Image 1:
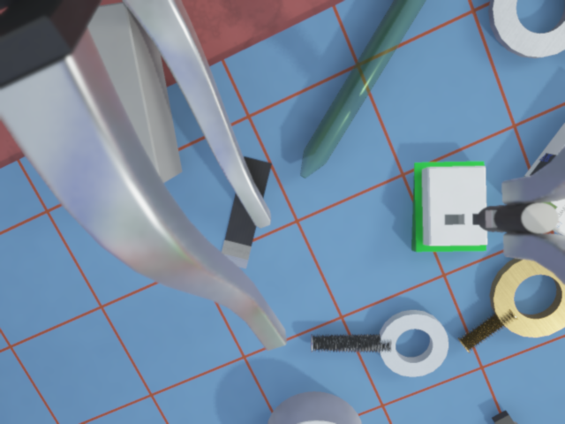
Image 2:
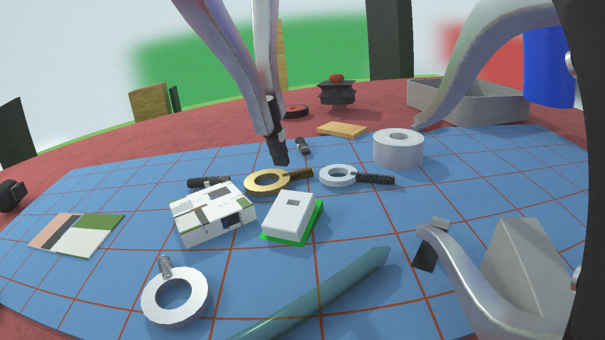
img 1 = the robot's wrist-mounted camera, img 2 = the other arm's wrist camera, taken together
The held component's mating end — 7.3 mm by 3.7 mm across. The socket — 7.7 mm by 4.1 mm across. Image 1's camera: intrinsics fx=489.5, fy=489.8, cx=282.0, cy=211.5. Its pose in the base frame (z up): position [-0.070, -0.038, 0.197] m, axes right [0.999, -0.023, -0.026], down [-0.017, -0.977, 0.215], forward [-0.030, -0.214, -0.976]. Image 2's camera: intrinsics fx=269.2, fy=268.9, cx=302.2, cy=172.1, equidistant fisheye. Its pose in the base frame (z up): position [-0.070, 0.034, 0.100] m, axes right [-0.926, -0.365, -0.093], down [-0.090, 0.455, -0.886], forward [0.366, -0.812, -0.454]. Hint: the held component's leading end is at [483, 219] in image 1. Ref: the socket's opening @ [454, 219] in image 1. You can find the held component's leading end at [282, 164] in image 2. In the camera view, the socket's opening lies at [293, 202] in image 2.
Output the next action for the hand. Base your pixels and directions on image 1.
It's lined up and straight, so push it straight in.
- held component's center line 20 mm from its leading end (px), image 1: [510, 218]
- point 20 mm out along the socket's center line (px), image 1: [473, 219]
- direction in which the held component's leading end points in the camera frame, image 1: [0.03, 0.02, 1.00]
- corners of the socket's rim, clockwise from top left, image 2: [288, 199], [300, 200], [298, 206], [286, 204]
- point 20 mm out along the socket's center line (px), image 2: [285, 176]
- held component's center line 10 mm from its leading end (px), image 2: [277, 148]
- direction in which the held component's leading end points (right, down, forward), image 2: [0.18, 0.75, 0.63]
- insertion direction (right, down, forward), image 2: [0.18, 0.75, 0.63]
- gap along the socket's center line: 28.8 mm
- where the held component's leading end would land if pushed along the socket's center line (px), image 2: [293, 202]
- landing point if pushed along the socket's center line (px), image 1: [454, 219]
